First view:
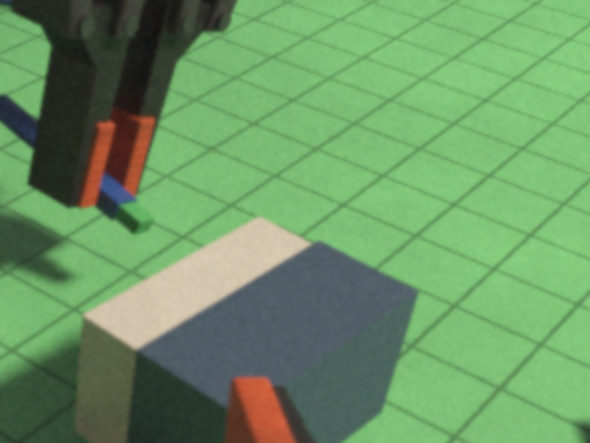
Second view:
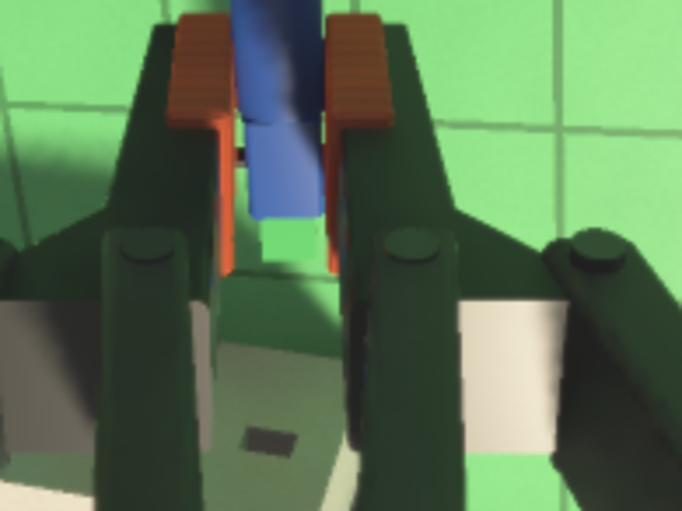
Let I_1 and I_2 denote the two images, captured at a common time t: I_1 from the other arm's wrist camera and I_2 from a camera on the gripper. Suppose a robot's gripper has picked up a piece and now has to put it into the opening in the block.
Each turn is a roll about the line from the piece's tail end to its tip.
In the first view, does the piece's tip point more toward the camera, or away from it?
toward

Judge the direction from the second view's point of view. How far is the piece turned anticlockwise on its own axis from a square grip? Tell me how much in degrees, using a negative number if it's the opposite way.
0

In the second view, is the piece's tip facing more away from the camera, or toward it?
away
